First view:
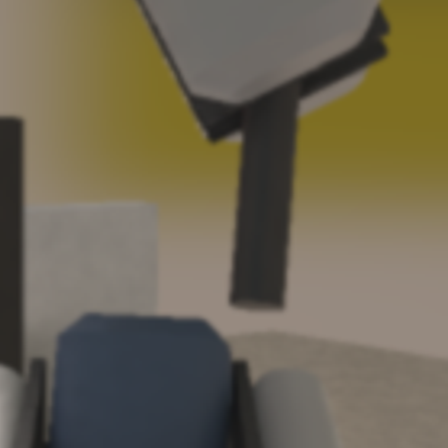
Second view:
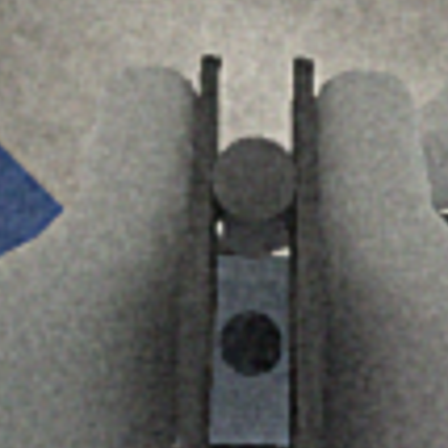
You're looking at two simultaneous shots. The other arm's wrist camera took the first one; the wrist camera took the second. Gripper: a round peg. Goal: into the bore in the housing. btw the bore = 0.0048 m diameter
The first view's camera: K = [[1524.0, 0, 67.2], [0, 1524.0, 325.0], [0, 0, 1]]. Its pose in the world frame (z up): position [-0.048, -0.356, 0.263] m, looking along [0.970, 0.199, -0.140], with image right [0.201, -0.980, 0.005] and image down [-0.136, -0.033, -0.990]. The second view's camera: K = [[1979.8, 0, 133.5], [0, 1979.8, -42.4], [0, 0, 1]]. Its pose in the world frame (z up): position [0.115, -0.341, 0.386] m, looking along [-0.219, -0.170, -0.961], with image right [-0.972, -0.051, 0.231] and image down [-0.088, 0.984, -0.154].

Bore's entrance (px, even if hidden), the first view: (153, 330)
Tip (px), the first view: (256, 306)
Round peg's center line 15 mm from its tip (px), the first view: (270, 125)
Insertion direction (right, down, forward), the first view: [-0.08, 0.96, -0.25]
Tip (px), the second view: (253, 228)
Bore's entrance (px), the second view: (251, 343)
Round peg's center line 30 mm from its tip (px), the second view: (254, 193)
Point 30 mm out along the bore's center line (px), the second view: (191, 350)
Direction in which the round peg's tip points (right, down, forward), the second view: [0.06, 0.20, 0.98]
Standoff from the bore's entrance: 2 mm
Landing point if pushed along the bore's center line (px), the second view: (256, 229)
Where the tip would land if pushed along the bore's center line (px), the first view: (255, 333)

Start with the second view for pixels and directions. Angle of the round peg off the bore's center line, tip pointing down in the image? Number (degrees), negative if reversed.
1

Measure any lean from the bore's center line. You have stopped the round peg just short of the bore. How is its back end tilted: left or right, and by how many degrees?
Right, 7°

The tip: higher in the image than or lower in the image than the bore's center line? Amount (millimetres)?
Higher, 8 mm

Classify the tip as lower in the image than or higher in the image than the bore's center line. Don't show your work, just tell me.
Higher

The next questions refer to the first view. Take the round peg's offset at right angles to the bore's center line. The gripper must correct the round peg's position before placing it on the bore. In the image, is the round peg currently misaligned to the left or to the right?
To the right

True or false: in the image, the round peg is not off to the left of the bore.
True

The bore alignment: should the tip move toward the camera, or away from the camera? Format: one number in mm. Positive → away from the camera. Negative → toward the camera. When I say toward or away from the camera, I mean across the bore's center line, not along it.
1
